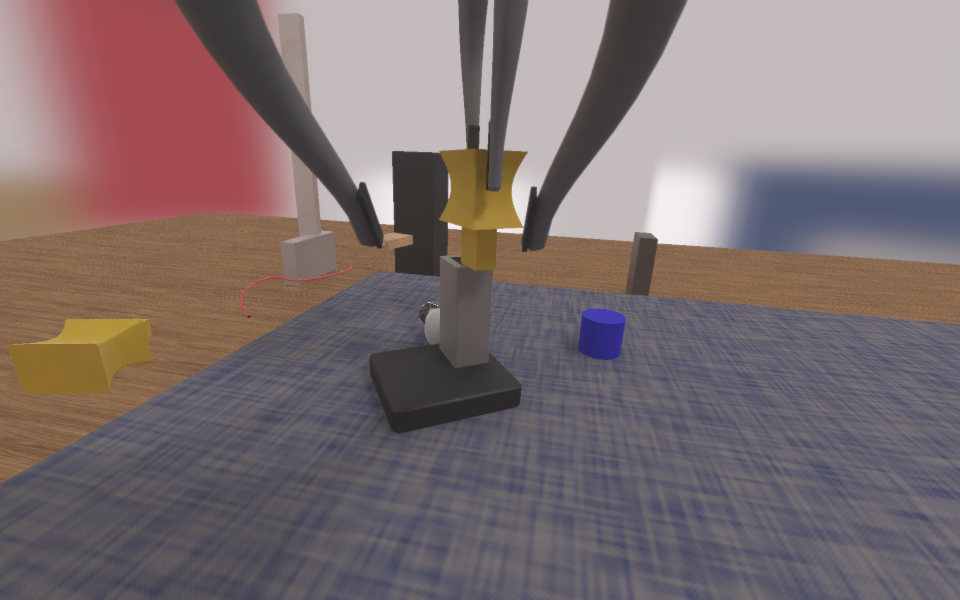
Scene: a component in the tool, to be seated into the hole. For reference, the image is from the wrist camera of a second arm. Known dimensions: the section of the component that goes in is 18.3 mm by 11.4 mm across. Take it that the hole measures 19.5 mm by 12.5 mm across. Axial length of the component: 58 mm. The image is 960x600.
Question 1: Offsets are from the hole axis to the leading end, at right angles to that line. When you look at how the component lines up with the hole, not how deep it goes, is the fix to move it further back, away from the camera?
Yes
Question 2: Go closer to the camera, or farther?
Farther.
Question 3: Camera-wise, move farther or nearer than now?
Farther
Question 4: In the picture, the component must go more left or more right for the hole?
More left
